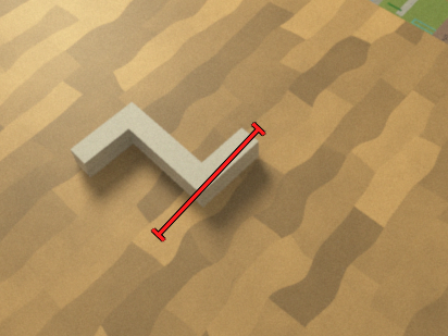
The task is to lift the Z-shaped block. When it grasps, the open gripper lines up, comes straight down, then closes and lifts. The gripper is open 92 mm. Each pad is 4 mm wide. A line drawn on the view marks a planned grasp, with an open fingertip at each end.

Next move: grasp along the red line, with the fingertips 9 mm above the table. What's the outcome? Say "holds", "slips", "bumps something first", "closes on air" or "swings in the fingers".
holds
